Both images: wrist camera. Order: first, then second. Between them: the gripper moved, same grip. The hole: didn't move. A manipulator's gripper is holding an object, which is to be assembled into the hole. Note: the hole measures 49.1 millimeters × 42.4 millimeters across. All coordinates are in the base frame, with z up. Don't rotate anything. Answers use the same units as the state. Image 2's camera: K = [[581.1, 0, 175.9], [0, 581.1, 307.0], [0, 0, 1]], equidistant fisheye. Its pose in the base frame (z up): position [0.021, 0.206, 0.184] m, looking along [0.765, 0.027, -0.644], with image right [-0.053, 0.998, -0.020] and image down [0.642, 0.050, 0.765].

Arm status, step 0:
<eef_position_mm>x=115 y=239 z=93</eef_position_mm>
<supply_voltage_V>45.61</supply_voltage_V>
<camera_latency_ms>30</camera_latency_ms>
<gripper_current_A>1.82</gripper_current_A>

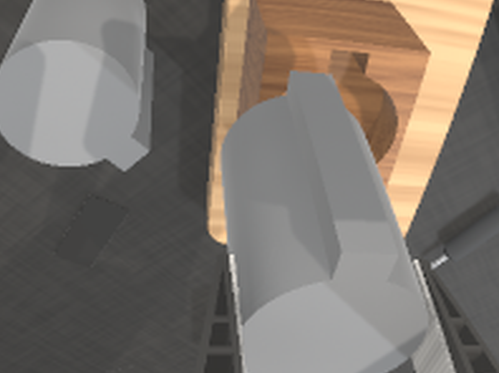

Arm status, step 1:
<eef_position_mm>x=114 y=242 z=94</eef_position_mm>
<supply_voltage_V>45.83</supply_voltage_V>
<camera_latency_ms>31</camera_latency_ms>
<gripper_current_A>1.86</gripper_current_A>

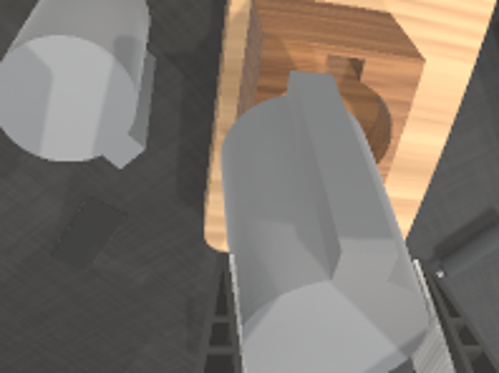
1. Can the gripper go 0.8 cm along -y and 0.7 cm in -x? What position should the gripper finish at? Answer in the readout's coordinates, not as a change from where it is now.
x=107 y=234 z=94
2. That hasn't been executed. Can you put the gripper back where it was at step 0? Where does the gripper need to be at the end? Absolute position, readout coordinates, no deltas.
x=115 y=239 z=93
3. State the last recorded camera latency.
31 ms
